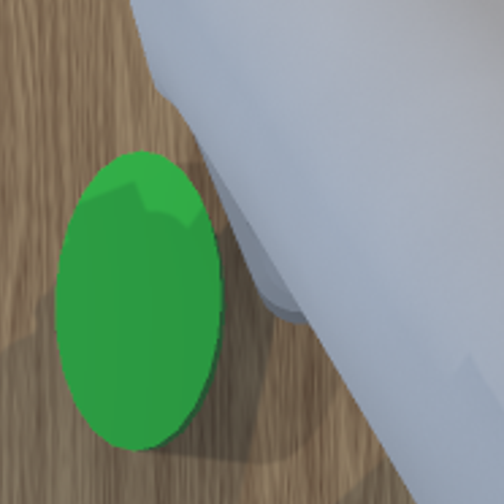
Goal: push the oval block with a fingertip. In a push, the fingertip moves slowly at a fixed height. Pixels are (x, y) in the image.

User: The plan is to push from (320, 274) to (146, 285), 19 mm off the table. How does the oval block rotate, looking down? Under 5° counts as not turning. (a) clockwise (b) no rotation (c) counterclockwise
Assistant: c
